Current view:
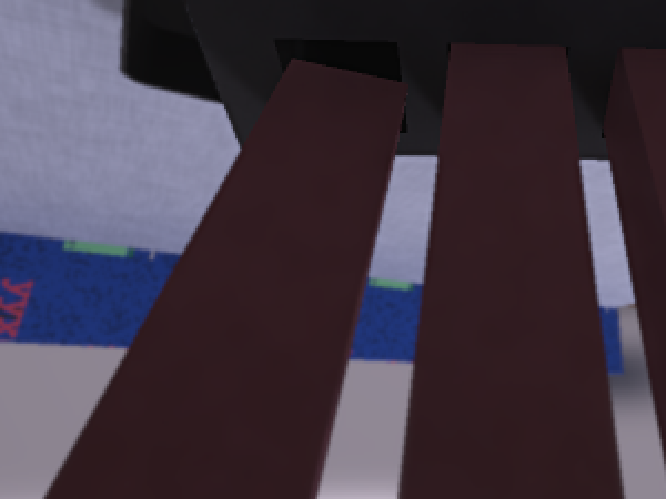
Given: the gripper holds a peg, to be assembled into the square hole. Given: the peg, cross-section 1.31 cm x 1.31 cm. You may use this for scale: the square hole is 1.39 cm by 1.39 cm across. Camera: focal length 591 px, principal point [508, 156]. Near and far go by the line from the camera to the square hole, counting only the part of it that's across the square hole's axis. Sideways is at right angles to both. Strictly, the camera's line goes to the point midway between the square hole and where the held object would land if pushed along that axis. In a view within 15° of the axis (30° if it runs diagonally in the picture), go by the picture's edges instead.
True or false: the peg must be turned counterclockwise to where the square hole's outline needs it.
True

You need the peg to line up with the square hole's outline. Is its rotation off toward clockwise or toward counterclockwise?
It's off toward clockwise.

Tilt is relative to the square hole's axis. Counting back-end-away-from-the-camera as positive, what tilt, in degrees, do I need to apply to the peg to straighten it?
4.9 degrees

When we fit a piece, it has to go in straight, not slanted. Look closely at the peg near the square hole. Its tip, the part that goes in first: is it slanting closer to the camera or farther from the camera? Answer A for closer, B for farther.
B

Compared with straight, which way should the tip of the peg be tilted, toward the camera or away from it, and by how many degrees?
Toward the camera, 4.9°

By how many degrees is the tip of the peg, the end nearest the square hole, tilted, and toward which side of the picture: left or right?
2.0° to the right

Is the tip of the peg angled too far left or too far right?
Too far right

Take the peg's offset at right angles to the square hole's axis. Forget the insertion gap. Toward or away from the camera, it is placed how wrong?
Too far away from the camera

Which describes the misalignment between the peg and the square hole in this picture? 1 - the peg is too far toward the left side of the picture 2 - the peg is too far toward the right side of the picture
2

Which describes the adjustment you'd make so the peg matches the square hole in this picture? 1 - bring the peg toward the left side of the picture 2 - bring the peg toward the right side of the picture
1

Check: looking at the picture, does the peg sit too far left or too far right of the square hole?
Too far right
